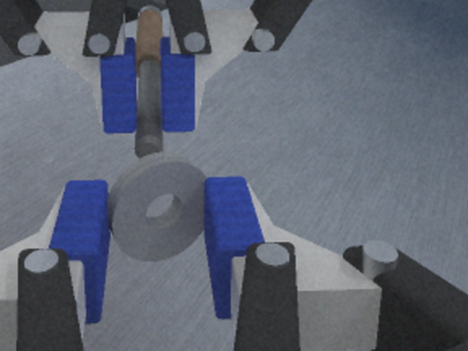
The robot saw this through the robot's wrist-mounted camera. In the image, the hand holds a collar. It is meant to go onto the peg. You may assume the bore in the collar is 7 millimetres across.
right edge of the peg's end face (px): (158, 151)
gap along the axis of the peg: 19.4 mm
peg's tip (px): (149, 151)
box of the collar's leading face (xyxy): [105, 151, 202, 247]
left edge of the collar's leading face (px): (105, 211)
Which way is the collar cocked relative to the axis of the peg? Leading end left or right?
left
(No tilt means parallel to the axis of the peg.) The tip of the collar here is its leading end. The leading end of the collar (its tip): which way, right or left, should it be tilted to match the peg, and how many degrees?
Right, 21.2°
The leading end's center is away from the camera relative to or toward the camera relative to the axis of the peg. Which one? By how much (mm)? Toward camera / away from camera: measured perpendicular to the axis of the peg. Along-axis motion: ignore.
toward, 1.0 mm
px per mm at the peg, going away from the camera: 4.1
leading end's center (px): (155, 199)
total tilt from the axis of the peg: 21.2 degrees
